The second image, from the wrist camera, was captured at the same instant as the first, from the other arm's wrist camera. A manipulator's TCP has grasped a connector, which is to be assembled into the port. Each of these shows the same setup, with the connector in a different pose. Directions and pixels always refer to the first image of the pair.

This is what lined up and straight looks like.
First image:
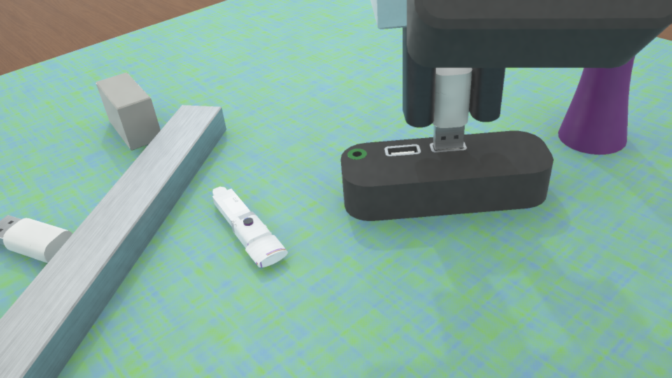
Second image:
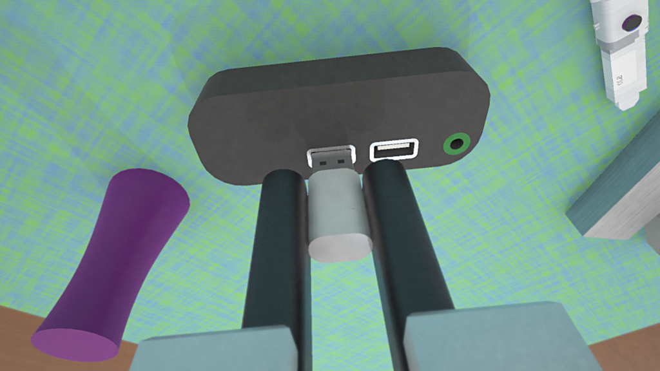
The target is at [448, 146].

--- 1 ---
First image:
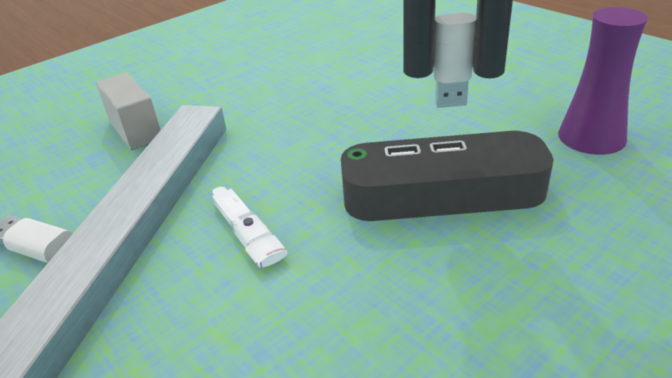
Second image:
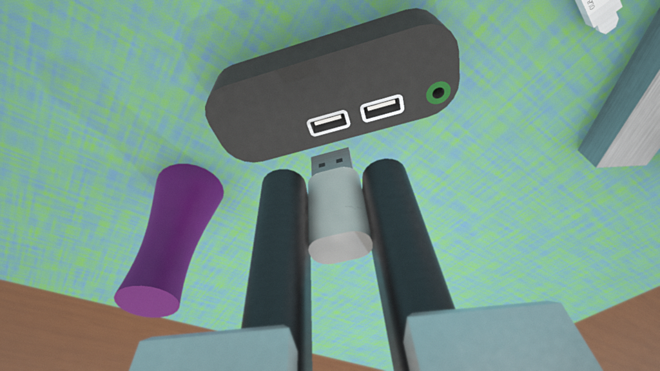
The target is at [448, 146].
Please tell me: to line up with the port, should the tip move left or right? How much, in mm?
0 mm

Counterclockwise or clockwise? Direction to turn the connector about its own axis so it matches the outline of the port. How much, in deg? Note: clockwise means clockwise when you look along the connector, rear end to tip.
0 deg

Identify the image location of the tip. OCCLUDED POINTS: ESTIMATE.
[450, 104]

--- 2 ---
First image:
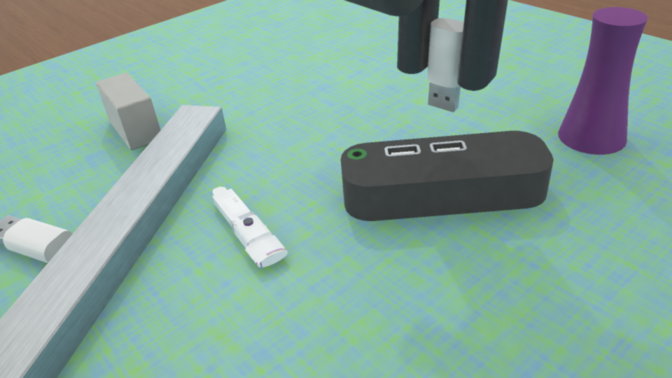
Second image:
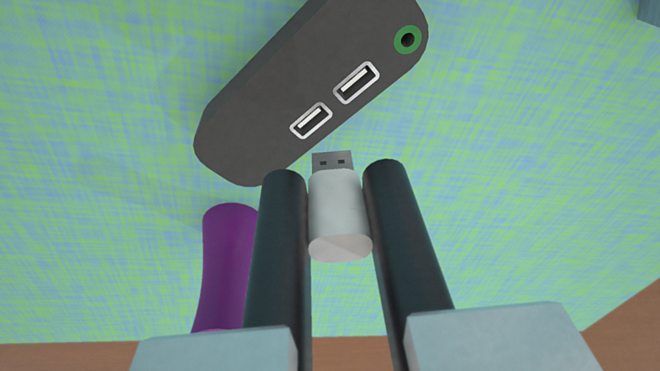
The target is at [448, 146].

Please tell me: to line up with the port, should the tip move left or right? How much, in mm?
Right, 3 mm

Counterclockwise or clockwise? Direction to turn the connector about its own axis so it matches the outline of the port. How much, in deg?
Counterclockwise, 37 deg

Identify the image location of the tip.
[442, 106]

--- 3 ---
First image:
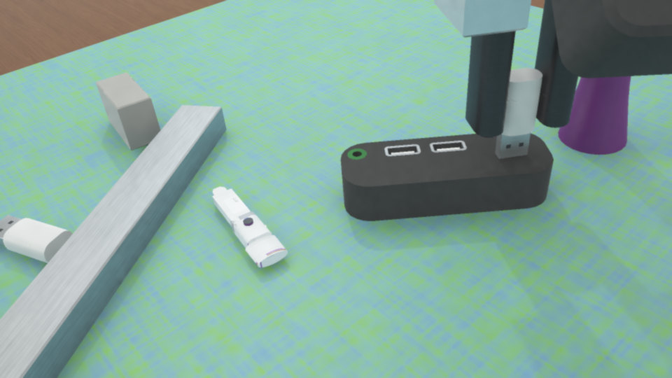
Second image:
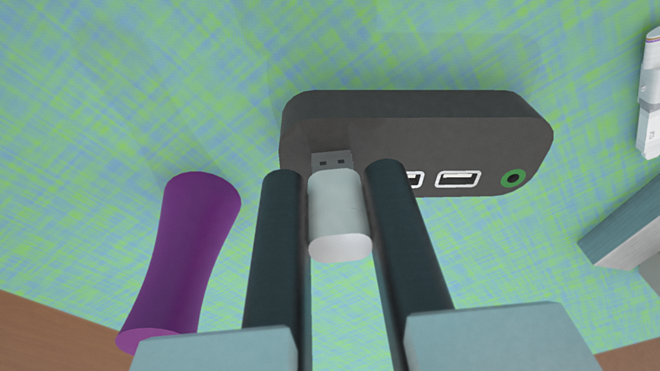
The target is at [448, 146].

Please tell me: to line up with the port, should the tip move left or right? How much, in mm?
Left, 26 mm

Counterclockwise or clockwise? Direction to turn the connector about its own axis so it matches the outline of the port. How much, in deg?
Clockwise, 6 deg

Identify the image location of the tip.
[511, 154]
